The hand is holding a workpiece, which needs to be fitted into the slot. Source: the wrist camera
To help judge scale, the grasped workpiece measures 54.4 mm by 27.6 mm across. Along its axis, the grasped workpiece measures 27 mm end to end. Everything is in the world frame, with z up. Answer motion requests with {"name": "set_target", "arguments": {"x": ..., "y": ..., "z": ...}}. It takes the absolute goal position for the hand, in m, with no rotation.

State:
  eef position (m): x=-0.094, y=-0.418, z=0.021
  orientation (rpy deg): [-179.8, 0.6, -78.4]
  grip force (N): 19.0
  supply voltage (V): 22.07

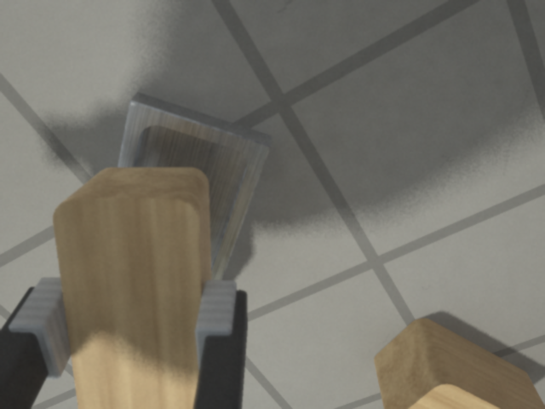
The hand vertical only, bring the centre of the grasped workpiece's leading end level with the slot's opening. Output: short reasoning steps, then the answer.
Now at x=-0.094, y=-0.418, z=0.021
Move by x=0.000, y=0.000, z=-0.014
x: -0.094 + 0.000 = -0.094
y: -0.418 + 0.000 = -0.418
z: 0.021 - 0.014 = 0.007
Answer: {"name": "set_target", "arguments": {"x": -0.094, "y": -0.418, "z": 0.007}}
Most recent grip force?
19.0 N
